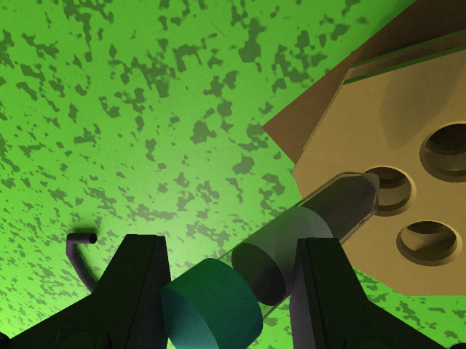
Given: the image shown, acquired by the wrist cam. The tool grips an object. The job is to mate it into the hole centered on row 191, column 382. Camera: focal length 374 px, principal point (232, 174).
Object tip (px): (373, 179)
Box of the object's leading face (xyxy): [367, 173, 379, 184]
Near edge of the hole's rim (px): (385, 169)
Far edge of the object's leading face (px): (373, 184)
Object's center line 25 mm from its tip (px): (328, 216)
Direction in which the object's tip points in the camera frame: [0.68, -0.36, 0.64]
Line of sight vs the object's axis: 33.6°
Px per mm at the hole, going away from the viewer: 2.7
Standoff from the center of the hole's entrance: 8.0 mm
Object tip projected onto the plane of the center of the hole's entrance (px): (375, 165)
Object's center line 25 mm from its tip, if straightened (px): (366, 232)

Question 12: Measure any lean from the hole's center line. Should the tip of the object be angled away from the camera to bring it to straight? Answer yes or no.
no

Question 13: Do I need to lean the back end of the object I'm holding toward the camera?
No.

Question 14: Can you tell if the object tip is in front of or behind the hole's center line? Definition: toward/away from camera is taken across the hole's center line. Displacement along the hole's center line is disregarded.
In front

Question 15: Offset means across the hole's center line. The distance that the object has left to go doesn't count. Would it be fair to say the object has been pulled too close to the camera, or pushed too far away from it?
pulled

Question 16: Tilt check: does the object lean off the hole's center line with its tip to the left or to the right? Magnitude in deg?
21.5° right
